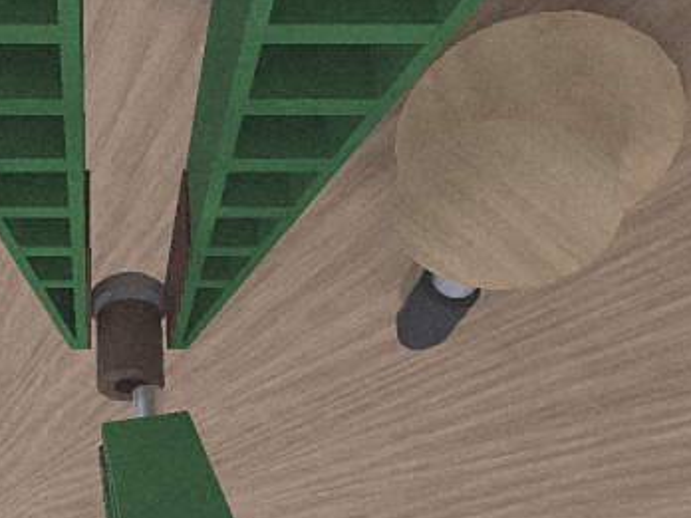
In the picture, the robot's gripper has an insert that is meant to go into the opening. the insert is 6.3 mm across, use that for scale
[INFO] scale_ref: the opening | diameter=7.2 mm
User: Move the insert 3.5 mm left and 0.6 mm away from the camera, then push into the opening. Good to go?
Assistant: No. Tilt the insert's rear end 2° away from the camera, pivoting on its tip. Then make that move, and push it straight in.
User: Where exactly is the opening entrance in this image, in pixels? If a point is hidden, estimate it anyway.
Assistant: (130, 386)
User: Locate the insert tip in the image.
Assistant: (147, 392)
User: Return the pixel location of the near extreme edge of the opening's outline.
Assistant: (130, 378)
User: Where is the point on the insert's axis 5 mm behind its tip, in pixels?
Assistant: (148, 412)
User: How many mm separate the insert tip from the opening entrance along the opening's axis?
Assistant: 1.9 mm
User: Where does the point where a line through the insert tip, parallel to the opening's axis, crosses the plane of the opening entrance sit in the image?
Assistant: (146, 384)
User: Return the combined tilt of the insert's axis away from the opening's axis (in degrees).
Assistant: 3
